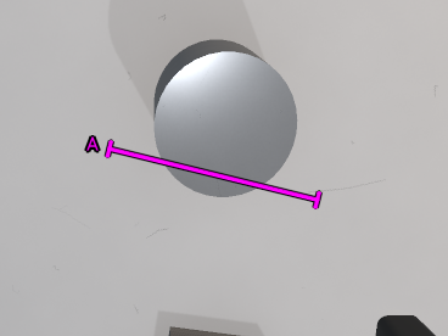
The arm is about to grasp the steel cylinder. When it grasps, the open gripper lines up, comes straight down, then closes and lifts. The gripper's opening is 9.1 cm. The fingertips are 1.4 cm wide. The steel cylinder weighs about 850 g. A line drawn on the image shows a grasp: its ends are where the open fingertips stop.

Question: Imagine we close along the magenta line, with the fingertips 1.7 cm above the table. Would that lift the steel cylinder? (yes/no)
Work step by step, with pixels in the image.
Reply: Open fingertips: [109, 148] and [317, 199]
Way in: clear.
The fingers overlap it by 3.5 cm from their tips.
They meet a corner or a slope.
That's too steep for friction to hold.
Answer: no
